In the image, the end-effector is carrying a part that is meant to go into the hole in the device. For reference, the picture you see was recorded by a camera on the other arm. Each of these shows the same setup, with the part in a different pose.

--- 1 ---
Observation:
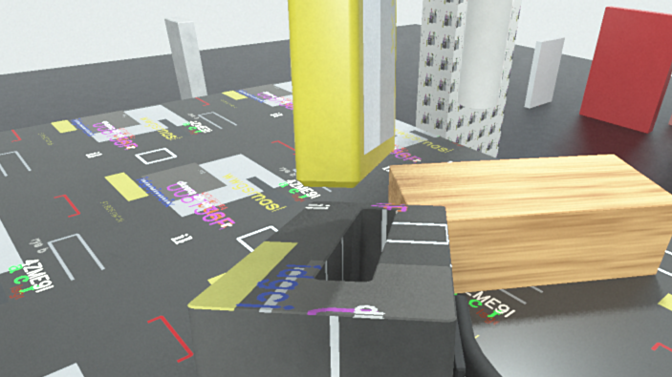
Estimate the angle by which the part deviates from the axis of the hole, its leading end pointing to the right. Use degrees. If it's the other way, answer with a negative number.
1
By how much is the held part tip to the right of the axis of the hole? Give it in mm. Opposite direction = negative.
-1.5
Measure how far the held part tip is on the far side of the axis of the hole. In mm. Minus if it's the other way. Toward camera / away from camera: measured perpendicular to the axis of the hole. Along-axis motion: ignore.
-9.3
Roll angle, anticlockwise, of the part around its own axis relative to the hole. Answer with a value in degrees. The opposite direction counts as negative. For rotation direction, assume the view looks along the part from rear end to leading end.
-1
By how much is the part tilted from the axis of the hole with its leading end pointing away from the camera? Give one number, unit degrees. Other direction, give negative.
0
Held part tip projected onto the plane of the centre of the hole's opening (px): (359, 244)

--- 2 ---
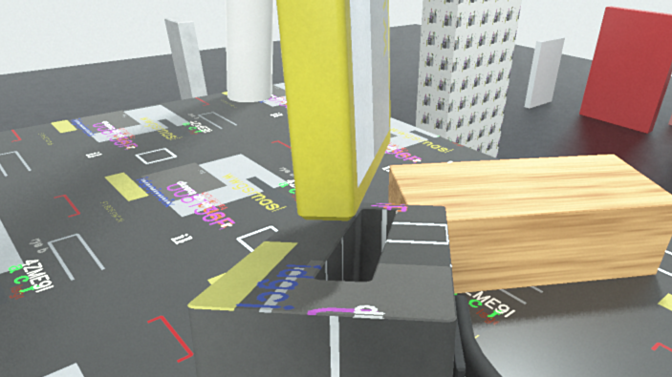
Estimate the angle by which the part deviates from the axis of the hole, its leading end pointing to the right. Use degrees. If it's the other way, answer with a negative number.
2
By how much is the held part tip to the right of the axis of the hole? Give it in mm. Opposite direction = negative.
-2.5
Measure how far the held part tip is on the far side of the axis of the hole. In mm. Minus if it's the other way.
-2.0
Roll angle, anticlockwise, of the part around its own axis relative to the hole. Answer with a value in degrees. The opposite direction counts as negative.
-1
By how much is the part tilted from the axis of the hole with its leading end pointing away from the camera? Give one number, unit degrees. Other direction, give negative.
7
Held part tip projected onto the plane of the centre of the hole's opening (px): (355, 237)

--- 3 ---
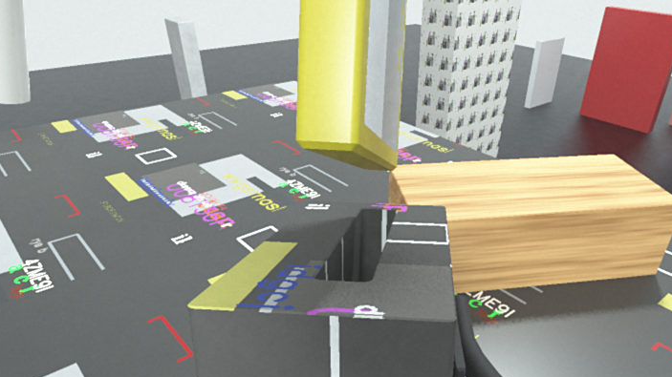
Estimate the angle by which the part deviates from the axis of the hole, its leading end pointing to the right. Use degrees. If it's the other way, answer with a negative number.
-3
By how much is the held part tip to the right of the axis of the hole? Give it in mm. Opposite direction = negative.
-1.3
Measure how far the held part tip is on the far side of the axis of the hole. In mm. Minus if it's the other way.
-7.3
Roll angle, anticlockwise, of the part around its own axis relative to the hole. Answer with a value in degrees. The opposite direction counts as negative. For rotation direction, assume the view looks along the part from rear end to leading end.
-2
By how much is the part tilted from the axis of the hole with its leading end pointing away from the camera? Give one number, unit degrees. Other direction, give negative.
-10
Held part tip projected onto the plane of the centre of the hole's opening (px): (360, 242)

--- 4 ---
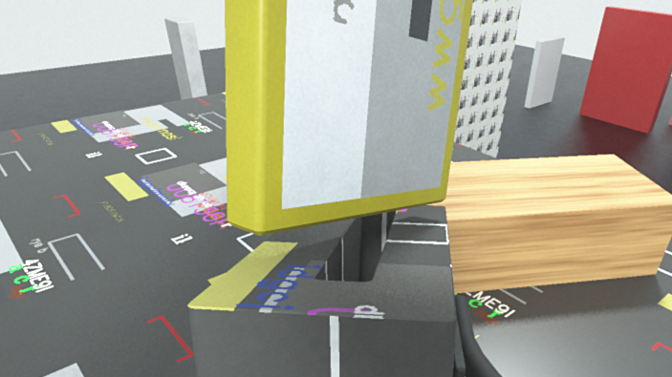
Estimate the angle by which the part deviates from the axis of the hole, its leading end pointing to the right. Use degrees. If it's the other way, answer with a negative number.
-4
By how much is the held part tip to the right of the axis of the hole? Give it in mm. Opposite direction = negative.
-2.1
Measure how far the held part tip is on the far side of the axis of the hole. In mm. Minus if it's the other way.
-4.0
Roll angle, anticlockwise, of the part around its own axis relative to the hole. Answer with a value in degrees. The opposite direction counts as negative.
-33
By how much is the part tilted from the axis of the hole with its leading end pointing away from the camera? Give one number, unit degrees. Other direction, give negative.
1
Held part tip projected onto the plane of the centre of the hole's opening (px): (357, 239)

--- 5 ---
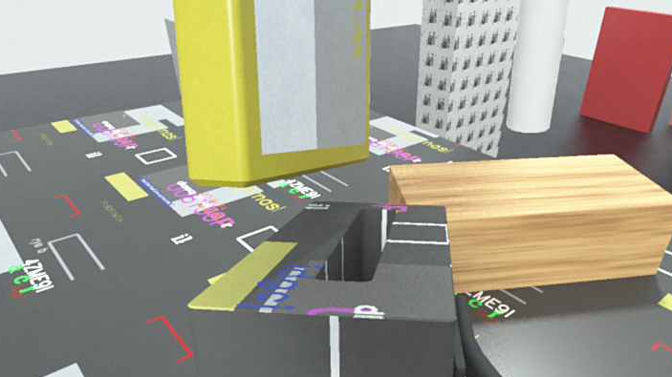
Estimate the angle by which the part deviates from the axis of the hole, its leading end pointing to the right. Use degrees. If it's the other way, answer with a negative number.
0
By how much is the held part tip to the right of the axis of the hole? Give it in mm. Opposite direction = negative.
-14.4
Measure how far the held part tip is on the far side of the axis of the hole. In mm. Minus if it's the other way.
-11.9
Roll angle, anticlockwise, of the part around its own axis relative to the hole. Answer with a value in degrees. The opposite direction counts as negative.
-9
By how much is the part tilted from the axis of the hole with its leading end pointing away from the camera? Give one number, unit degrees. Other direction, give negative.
-2
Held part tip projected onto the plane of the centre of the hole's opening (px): (306, 248)

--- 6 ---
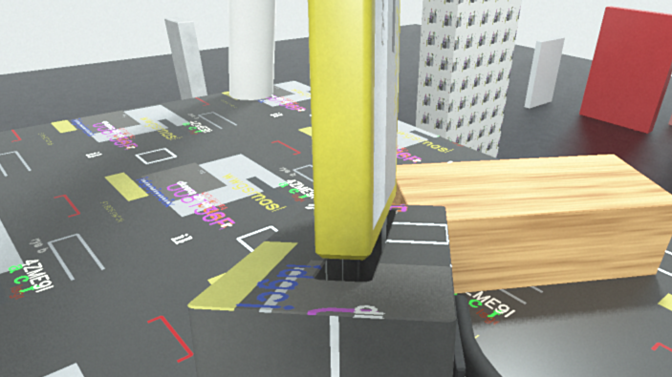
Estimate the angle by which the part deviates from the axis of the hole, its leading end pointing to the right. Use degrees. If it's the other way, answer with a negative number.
0
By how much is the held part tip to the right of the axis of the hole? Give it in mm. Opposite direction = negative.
0.0
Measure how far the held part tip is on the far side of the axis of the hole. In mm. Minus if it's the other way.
0.0
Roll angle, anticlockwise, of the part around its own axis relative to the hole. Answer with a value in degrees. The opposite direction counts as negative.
0
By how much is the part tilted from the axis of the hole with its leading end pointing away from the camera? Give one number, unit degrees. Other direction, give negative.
0
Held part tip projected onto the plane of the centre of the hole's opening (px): (365, 235)

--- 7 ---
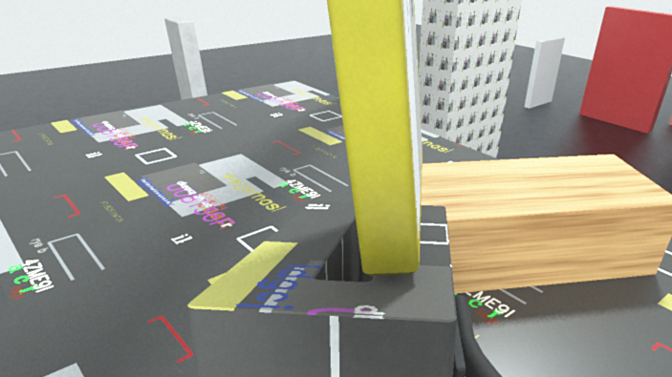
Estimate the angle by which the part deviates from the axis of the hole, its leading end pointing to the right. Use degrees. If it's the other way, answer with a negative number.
6
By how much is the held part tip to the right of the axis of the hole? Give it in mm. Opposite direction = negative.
8.6
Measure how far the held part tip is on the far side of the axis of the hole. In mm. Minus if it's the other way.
-3.6
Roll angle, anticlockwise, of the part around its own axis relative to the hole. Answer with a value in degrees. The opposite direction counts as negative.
1
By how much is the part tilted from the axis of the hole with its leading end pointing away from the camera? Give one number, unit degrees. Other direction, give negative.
12
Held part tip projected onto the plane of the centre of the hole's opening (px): (398, 239)

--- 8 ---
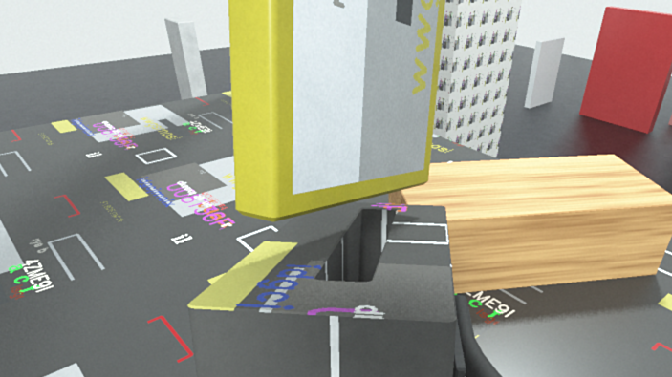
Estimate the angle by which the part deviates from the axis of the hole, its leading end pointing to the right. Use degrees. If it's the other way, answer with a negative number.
-3
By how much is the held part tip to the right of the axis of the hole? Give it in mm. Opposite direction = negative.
-3.4
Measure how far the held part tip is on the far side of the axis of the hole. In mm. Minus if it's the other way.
-1.1
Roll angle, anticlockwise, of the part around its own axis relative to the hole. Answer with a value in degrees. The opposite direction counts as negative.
-25
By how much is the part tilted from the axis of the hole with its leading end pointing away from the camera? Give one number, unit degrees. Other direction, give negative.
0
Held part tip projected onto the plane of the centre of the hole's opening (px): (352, 236)
